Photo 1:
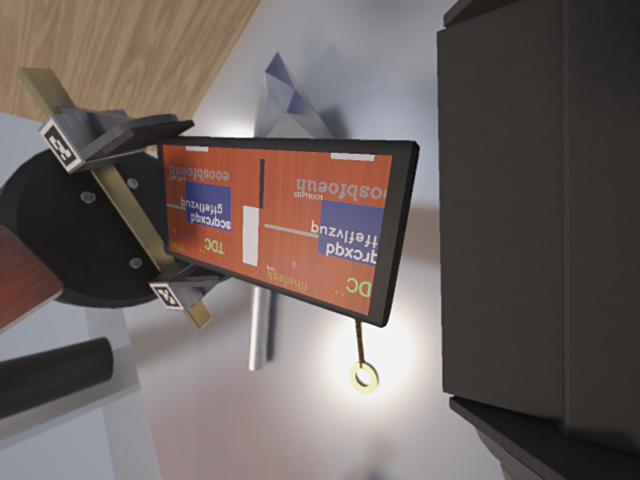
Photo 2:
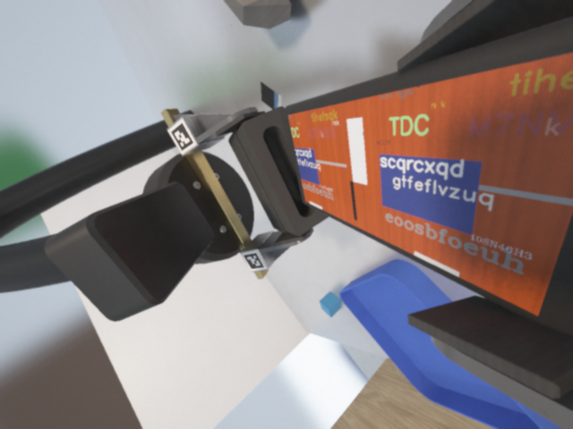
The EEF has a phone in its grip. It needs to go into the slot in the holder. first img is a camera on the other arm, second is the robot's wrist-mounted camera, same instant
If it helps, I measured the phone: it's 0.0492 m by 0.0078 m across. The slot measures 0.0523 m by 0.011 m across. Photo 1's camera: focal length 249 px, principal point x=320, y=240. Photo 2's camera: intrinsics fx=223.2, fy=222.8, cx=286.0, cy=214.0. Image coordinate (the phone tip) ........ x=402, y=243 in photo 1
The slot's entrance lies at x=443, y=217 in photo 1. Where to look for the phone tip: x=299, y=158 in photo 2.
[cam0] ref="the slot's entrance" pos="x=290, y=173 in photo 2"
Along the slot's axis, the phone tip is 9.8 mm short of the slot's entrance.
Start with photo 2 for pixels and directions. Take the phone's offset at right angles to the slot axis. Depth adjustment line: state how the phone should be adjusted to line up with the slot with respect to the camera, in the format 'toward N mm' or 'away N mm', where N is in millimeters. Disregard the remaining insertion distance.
toward 2 mm
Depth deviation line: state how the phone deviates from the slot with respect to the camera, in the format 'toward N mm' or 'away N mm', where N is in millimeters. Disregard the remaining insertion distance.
away 2 mm
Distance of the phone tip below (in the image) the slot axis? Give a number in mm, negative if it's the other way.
-6
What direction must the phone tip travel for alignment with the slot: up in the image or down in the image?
Down
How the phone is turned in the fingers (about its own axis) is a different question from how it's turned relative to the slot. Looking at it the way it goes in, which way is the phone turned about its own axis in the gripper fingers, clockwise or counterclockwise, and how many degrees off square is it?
19.3° counterclockwise
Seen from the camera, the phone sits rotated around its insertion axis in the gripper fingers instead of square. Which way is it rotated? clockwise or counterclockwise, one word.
counterclockwise
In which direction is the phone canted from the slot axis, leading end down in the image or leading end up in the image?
Up
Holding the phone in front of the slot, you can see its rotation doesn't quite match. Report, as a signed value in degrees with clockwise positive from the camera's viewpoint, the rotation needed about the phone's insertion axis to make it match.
-8.3 degrees
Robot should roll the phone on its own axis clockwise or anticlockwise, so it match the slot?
anticlockwise
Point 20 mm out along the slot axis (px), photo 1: x=358, y=222
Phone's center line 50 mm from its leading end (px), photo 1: x=251, y=214
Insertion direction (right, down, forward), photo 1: [0.87, -0.01, -0.49]
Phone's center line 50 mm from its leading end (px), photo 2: x=376, y=170
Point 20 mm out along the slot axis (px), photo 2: x=308, y=170
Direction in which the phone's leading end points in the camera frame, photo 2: [-0.41, -0.29, 0.86]
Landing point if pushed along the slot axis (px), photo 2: x=291, y=161
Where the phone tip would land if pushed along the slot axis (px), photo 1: x=444, y=242
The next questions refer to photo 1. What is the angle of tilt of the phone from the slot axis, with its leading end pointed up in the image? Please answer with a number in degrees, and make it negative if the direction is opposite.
-11.8
